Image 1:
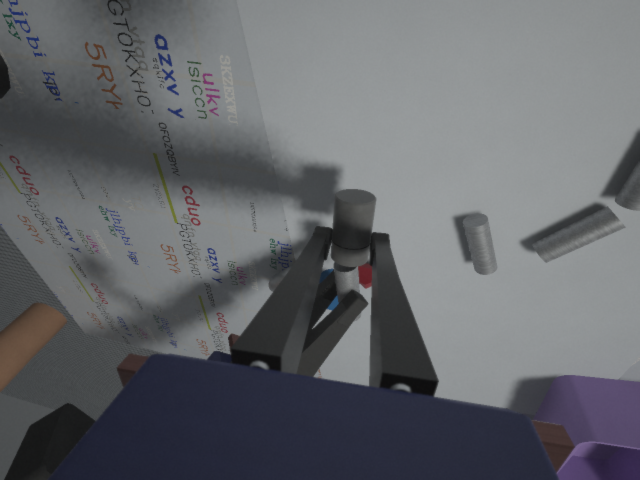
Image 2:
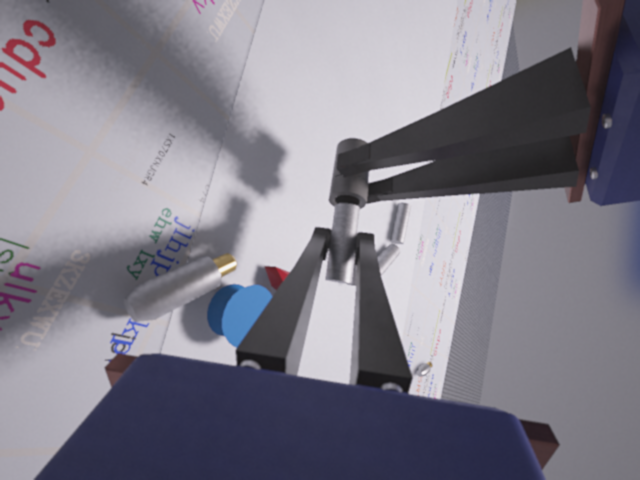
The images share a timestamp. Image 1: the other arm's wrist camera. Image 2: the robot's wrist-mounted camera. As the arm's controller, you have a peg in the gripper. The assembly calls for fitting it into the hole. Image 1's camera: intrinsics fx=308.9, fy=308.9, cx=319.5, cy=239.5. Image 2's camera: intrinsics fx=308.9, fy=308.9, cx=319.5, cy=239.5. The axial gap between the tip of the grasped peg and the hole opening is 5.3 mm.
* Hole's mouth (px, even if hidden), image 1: [349, 256]
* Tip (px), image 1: [345, 264]
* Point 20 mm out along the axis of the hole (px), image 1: [346, 282]
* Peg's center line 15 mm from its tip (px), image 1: [347, 282]
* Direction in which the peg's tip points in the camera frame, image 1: [-0.13, -0.83, -0.54]
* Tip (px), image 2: [347, 207]
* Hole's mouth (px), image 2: [347, 201]
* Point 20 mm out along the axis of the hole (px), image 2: [343, 232]
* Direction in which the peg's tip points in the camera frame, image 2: [0.13, -0.97, 0.20]
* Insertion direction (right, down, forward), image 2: [0.15, -0.92, 0.37]
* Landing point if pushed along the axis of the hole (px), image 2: [348, 200]
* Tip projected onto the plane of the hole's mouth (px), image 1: [346, 257]
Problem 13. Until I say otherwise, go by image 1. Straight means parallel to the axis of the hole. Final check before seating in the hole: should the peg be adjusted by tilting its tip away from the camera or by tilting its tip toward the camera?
It should be adjusted by tilting its tip 4.9° away from the camera.
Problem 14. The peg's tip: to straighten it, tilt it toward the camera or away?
Away, by 4.9°.
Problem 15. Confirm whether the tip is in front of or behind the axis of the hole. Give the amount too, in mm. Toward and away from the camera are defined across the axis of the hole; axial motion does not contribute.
1.6 mm in front
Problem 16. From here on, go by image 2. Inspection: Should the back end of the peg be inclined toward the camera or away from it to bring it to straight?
The back end should be inclined 10.2° toward the camera.
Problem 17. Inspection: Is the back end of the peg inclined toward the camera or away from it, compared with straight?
The back end is inclined 10.2° away from the camera.
